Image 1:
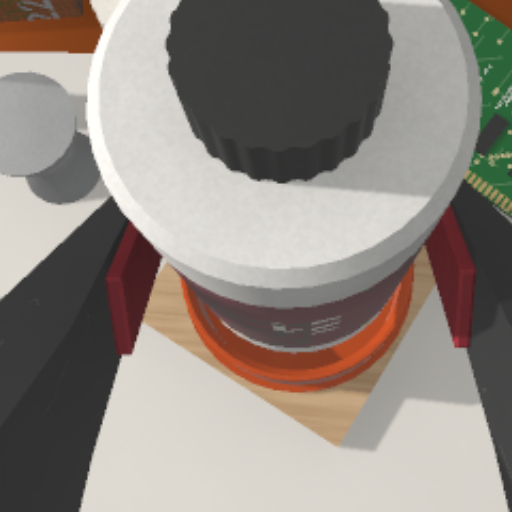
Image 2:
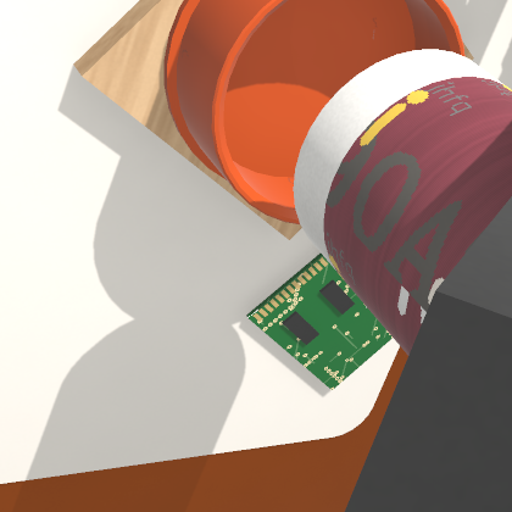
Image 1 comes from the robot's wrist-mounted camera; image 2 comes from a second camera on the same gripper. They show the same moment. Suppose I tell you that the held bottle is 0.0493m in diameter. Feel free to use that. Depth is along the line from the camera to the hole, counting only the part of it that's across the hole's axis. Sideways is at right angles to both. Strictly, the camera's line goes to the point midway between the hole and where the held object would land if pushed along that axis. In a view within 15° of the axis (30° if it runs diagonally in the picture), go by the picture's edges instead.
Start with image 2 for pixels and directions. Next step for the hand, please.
It's lined up and straight, so slide it straight in.
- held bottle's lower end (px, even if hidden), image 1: (296,248)
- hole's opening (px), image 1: (296,262)
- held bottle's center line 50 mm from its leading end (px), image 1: (291,189)
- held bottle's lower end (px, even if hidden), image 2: (400,159)
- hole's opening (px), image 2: (350,106)
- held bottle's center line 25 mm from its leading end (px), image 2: (469,223)
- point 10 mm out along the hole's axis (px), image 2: (372,126)
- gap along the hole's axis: 24.1 mm
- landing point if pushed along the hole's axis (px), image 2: (344,107)
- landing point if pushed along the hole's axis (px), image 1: (298,267)
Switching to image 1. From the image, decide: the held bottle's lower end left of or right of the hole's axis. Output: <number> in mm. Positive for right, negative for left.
0.6
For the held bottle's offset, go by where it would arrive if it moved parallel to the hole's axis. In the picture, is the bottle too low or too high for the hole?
It's too low in the picture.
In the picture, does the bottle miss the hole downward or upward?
It misses downward in the picture.
